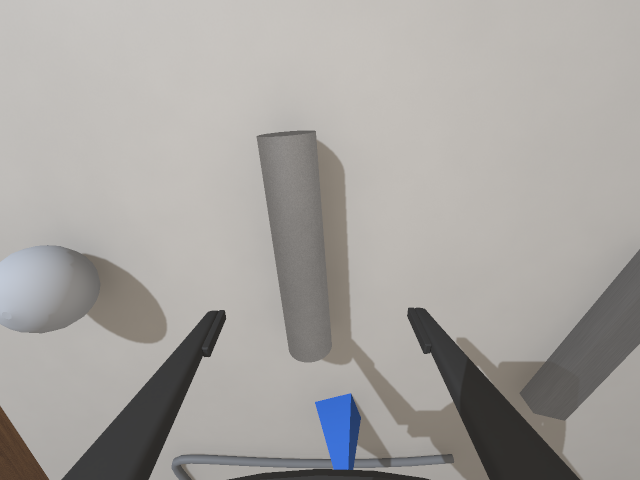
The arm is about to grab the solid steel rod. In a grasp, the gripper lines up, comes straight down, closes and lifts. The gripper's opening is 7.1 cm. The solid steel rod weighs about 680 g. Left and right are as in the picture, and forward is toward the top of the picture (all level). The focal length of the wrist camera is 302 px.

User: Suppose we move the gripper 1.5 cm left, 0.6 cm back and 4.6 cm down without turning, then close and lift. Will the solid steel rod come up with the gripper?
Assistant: No
